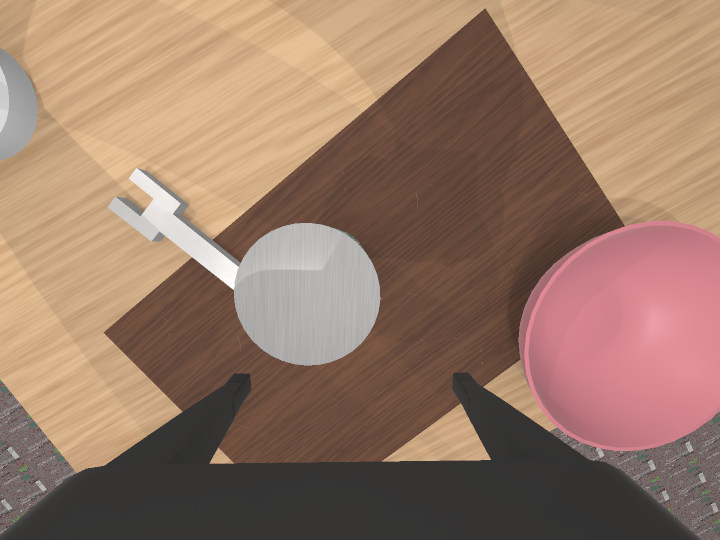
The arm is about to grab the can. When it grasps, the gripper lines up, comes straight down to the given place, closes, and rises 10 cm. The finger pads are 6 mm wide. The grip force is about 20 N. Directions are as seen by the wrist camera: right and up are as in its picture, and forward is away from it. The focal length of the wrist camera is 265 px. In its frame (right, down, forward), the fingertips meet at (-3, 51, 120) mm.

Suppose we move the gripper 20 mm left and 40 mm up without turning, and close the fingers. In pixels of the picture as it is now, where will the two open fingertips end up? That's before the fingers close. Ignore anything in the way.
(207, 293) and (409, 294)

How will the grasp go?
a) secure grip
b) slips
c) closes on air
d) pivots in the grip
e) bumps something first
a

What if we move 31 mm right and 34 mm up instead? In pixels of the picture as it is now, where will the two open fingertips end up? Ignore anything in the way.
(320, 306) and (519, 306)

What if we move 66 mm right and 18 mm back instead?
(404, 402) and (636, 400)
